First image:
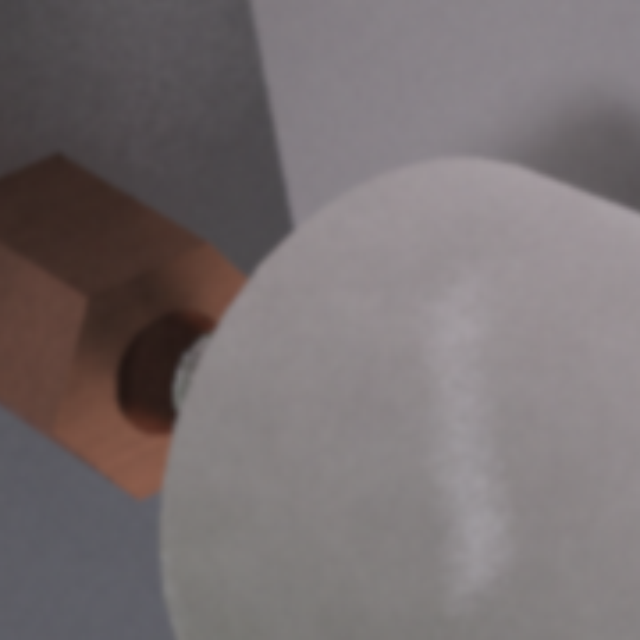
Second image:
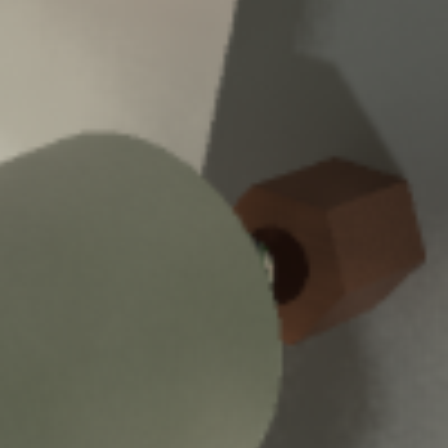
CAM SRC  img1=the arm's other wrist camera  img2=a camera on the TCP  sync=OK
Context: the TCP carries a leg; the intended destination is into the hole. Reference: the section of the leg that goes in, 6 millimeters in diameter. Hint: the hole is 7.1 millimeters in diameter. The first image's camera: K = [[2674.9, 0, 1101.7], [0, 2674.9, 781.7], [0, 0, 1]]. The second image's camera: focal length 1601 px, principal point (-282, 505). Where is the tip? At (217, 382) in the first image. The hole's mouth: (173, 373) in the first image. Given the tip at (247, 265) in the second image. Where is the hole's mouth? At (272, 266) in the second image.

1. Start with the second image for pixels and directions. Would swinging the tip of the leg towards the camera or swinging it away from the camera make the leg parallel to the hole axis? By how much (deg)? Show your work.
If it were straight, the leg would be seen about 36° from end-on
It's seen about 42° from end-on
Its back end leans 42 - 36 = 6° away from the camera, so its tip points towards the camera
Final answer: 6 degrees away
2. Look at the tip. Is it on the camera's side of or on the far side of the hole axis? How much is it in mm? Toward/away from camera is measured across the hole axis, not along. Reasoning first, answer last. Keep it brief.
The second image: tip at (247, 265), hole at (272, 266)
The first image: tip at (217, 382), hole at (173, 373)
Let g be the gap along the axis, d the offset away from the second image's camera, and s the offset downward in the second image
s ≈ -0.8 mm
In the second image it looks 1.9 mm out along the axis: 0.57 g + 0.82 d = 1.9
In the first image it looks -0.9 mm across the axis (down is positive): -1.0 d + 0.02 s = -0.9
Solving: g = 2.1 mm, d = 0.9 mm
Final answer: 0.9 mm to the far side
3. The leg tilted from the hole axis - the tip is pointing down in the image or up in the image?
Up
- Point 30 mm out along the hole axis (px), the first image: (555, 617)
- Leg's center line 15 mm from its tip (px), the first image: (413, 467)
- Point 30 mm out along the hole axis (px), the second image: (53, 353)
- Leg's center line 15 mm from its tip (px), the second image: (130, 316)
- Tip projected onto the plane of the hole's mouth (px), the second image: (261, 260)
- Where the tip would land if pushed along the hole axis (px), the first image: (193, 366)
